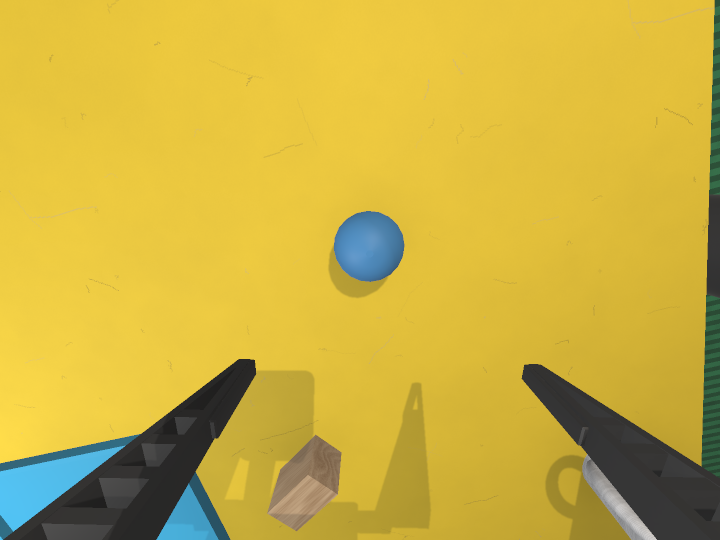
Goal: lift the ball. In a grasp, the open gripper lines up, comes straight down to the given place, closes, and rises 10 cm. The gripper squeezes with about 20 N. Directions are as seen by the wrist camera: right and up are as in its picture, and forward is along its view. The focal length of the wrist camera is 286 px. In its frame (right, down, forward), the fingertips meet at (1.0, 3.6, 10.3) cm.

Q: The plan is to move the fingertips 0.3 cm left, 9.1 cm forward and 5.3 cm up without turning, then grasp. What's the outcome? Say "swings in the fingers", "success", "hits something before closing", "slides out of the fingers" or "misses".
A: success
